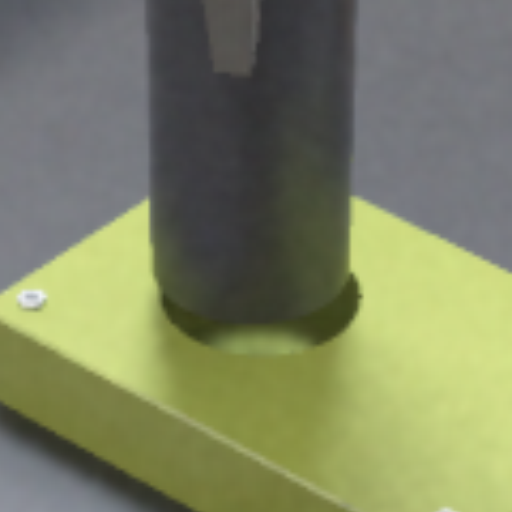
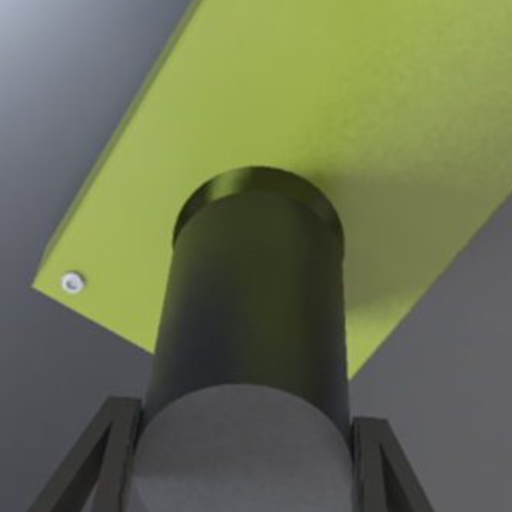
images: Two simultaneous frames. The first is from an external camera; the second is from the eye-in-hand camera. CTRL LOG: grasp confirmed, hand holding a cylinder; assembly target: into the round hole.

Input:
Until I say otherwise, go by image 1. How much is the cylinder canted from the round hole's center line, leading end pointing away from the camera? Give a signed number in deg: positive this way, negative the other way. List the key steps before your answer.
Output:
If it were straight, the cylinder would be seen about 54° from end-on
It's seen about 54° from end-on
Its rear end leans 54 - 54 = 0°
Answer: 0
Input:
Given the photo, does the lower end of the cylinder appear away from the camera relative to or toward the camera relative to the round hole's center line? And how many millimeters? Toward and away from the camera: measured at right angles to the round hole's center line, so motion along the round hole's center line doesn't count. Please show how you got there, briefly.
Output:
Image 1: leading end at (250, 264), round hole at (261, 294)
Image 2: leading end at (256, 271), round hole at (258, 248)
Let g be the gap along the axis, d the offset away from image 1's camera, and s the offset to the right in image 1
s ≈ -1.5 mm
In image 1 it looks 4.3 mm out along the axis: 0.8 g + 0.59 d = 4.3
In image 2 it looks 0.0 mm across the axis (right is positive): -0.98 d - 0.18 s = 0.0
Solving: g = 5.2 mm, d = 0.3 mm
Answer: Away, 0.3 mm
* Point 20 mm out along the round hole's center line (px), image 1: (262, 179)
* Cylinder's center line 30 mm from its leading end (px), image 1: (251, 87)
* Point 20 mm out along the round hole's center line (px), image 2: (254, 308)
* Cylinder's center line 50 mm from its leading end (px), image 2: (244, 453)
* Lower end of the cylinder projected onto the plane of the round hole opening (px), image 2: (257, 256)
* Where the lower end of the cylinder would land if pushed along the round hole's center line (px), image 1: (250, 292)
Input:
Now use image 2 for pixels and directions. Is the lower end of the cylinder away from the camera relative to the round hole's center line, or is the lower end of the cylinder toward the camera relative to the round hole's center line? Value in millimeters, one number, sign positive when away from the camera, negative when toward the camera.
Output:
1.6
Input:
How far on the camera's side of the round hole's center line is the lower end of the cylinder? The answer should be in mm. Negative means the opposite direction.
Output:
-1.6
